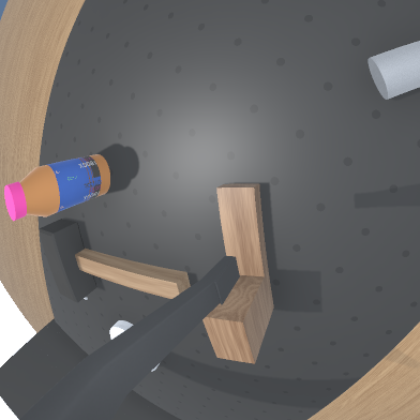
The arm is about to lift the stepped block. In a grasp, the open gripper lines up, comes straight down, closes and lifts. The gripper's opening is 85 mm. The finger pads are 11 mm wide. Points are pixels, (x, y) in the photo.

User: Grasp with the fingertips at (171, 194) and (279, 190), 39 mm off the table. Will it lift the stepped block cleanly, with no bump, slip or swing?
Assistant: No
